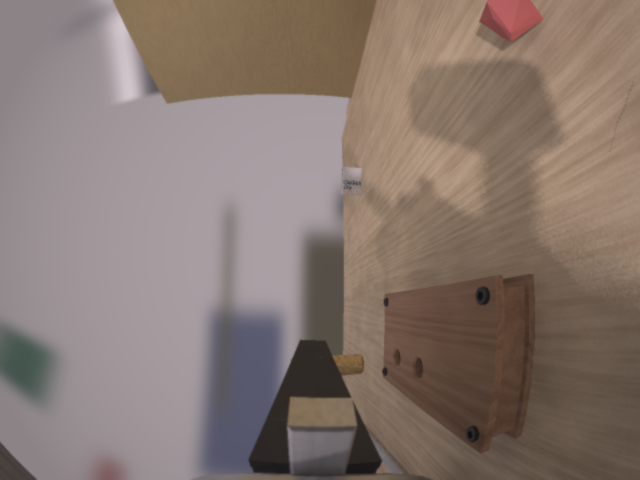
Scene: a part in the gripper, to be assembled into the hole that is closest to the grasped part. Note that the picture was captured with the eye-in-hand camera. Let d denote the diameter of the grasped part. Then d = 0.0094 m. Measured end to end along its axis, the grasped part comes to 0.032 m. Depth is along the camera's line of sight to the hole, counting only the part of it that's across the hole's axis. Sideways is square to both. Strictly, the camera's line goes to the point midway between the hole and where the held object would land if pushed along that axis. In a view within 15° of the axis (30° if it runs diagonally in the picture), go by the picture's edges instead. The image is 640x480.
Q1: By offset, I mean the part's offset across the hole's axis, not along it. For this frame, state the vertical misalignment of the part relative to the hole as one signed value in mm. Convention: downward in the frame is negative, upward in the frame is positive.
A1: +4 mm
